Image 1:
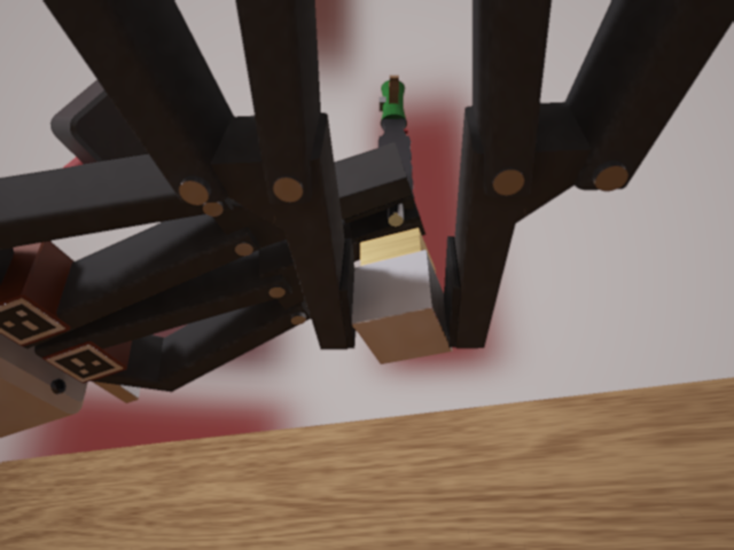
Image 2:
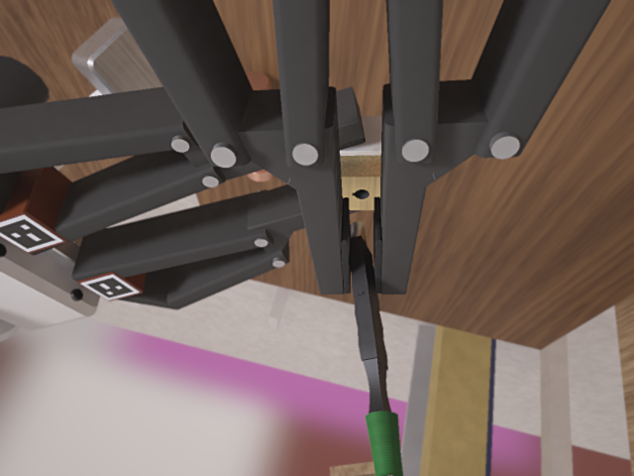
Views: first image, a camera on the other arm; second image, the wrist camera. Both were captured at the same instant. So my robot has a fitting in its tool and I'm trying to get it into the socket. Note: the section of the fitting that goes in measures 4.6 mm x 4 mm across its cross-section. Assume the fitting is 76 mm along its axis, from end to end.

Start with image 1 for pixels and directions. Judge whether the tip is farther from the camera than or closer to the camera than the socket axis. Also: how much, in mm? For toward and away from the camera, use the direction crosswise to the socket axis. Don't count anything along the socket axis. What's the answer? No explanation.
1 mm closer

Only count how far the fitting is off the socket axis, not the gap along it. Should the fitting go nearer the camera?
No

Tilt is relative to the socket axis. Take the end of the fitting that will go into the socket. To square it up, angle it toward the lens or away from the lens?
Away from the lens

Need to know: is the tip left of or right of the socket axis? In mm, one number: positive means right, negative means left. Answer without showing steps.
0

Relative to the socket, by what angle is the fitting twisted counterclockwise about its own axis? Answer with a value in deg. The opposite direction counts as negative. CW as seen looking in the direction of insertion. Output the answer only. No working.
19

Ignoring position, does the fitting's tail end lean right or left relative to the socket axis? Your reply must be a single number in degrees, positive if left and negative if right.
-1

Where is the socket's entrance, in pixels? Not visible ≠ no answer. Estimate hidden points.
(399, 256)

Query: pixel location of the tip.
(395, 220)

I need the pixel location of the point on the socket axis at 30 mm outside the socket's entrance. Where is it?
(394, 176)

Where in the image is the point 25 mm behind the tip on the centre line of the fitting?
(394, 166)

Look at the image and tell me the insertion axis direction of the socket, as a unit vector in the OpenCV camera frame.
[0.01, 0.78, -0.62]

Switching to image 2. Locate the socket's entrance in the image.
(361, 194)

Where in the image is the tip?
(357, 225)

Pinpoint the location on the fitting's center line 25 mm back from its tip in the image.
(367, 307)

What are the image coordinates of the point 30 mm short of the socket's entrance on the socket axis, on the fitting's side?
(361, 285)

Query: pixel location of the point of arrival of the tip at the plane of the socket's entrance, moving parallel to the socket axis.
(357, 194)

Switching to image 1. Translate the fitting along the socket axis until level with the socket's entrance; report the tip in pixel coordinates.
(397, 252)

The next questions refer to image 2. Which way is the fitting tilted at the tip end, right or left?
Left

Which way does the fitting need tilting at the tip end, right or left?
Right

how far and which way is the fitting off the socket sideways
1 mm left

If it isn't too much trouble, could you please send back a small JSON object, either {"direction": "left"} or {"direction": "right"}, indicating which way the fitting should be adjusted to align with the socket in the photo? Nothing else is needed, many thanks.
{"direction": "right"}
